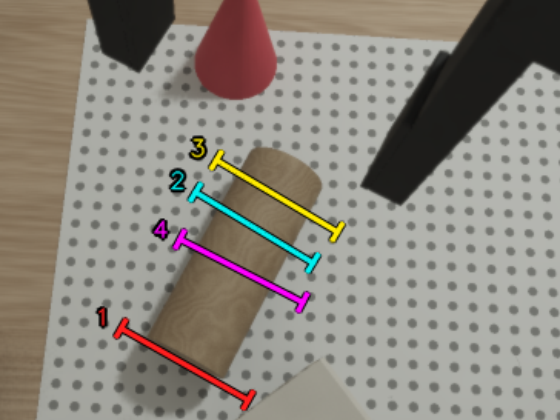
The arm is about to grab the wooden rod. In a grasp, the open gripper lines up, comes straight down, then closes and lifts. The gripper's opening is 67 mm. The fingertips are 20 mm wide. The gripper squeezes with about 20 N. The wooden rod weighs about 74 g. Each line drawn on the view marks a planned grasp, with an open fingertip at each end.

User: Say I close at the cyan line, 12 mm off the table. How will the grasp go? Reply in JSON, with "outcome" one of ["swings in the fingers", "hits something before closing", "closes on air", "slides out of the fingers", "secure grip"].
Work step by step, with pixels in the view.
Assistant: Open fingertips: [195, 192] and [312, 263]
Way in: clear.
The fingers overlap it by 28 mm from their tips.
Width at the pads: 40 mm
Once gripped, the pads press on it about 5° from head-on.
Weight: about 74 g
Center of mass: [236, 261], 21 mm horizontally from the middle of where it's gripped
The pads can hold that.
Answer: {"outcome": "secure grip"}
